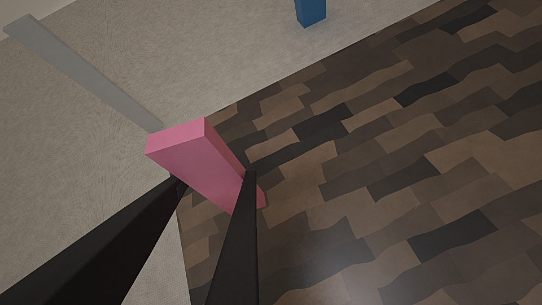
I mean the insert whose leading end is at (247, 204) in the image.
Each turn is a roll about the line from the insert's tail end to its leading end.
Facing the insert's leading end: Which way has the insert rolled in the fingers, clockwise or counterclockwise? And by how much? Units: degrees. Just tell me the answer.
Clockwise, 10.4 degrees
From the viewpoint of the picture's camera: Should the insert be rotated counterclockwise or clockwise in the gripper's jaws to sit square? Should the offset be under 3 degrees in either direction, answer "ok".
Clockwise
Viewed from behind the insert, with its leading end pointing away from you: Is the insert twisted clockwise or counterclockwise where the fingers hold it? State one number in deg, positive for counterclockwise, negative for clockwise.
+10.4
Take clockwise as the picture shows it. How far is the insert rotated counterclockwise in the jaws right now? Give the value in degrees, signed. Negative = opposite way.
+10.4
